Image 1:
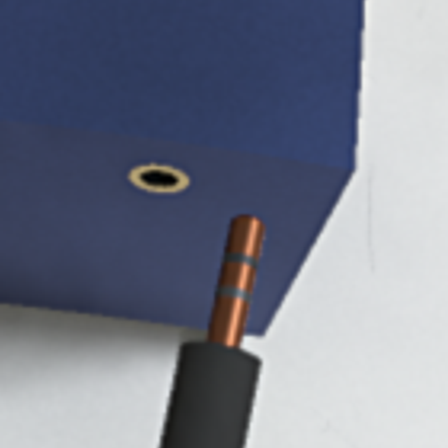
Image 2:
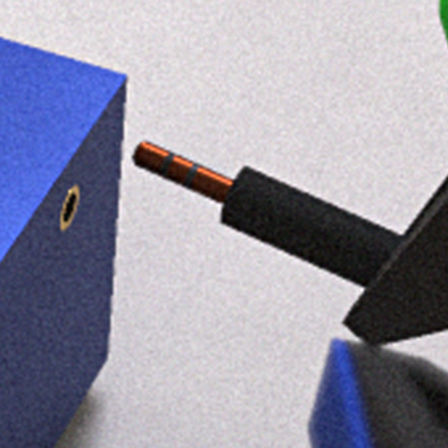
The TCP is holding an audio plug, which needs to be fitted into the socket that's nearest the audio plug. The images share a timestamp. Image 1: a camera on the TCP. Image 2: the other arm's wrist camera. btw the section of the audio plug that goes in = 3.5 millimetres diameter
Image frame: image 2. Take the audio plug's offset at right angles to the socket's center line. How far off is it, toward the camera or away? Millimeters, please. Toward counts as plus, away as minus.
-3.6 mm
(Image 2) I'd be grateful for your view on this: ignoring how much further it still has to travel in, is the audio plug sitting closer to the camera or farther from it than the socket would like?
farther
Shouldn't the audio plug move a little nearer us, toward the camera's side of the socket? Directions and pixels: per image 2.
Yes
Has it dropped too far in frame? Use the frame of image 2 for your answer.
No
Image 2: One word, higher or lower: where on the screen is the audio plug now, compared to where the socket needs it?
higher
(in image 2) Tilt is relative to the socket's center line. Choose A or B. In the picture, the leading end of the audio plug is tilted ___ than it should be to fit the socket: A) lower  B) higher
B
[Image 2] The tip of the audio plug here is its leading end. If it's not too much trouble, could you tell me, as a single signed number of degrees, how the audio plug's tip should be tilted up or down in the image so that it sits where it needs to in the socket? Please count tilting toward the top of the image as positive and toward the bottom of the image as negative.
-7°
